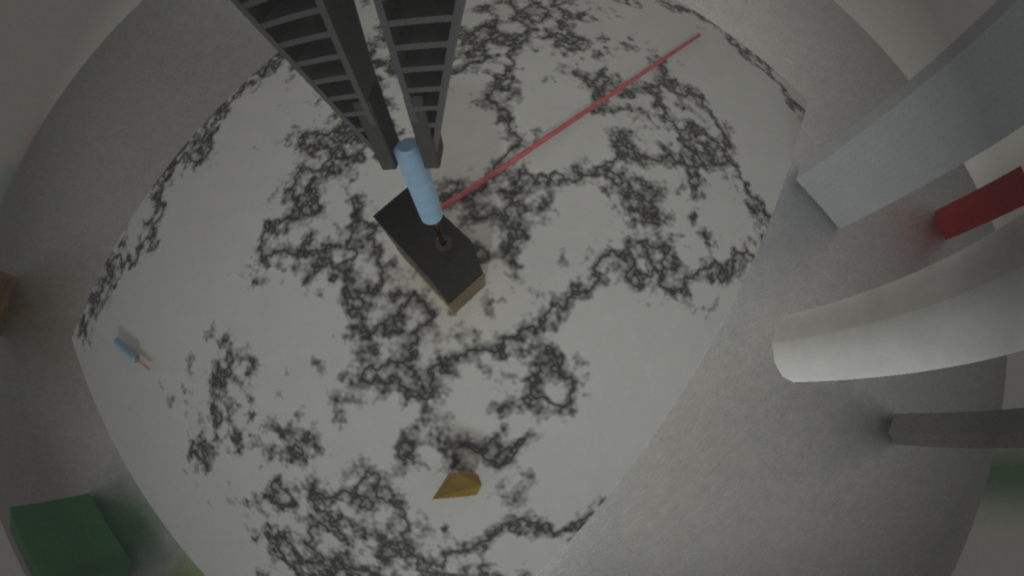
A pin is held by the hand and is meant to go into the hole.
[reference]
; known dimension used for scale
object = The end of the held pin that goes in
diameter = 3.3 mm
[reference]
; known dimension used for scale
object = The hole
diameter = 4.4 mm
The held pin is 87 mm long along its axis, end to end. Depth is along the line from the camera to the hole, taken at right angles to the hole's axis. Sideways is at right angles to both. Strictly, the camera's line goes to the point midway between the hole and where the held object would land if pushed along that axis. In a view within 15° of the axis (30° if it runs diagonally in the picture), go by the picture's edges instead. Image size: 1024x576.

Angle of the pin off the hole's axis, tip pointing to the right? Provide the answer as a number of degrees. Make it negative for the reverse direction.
-3
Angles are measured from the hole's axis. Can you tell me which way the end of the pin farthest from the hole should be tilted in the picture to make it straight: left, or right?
Left
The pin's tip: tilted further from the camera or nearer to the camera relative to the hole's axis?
Further
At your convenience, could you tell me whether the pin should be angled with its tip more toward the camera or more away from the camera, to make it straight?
Toward
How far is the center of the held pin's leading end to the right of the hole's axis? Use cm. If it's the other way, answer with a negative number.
-0.09
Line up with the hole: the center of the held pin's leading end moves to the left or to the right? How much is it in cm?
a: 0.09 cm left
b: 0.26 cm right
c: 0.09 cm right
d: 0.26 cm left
c
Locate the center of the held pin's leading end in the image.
[442, 243]
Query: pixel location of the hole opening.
[443, 242]
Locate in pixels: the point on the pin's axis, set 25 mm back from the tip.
[434, 222]
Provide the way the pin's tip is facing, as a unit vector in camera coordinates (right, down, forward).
[-0.01, 0.33, 0.94]
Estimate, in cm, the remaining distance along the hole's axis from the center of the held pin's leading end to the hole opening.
0.11 cm
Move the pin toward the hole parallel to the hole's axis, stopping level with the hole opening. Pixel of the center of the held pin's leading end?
[442, 244]
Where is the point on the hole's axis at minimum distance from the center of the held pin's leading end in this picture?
[443, 241]
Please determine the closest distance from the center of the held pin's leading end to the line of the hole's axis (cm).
0.13
